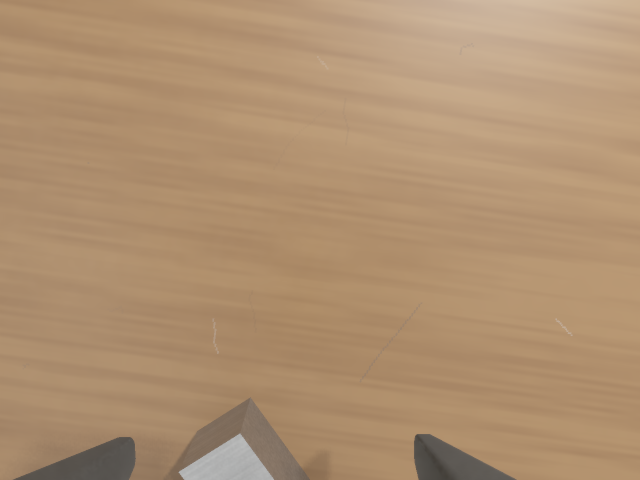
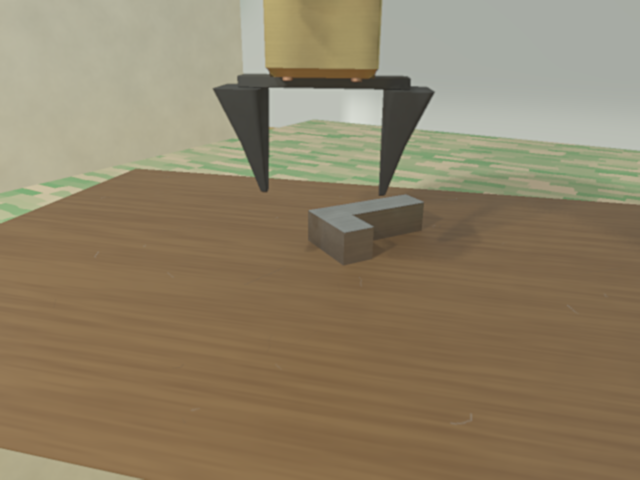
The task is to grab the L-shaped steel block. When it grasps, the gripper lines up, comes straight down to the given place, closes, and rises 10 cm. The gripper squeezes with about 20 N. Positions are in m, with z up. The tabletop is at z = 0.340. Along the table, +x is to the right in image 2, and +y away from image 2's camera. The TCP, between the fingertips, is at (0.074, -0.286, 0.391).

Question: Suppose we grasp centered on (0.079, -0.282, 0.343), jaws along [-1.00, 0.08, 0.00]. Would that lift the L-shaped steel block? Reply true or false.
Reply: false
